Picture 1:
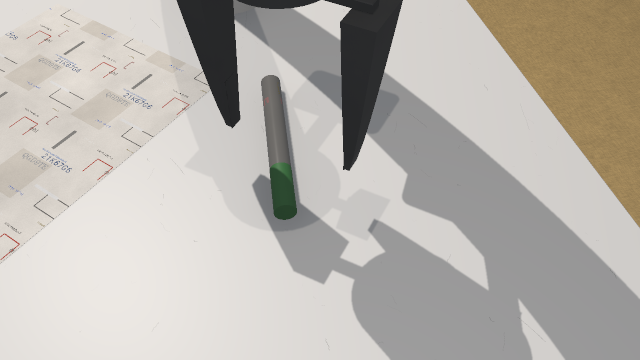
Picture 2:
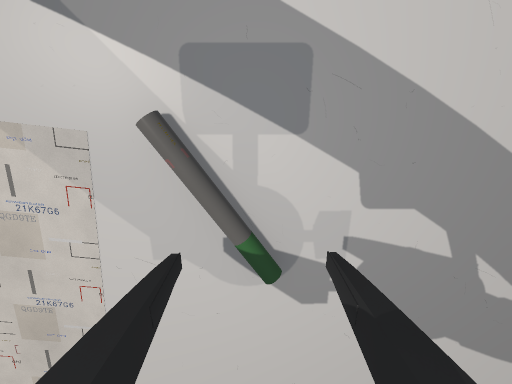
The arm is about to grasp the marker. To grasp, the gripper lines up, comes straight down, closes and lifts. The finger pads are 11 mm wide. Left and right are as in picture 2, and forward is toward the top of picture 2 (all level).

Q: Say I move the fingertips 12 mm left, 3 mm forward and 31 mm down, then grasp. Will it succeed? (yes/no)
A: yes
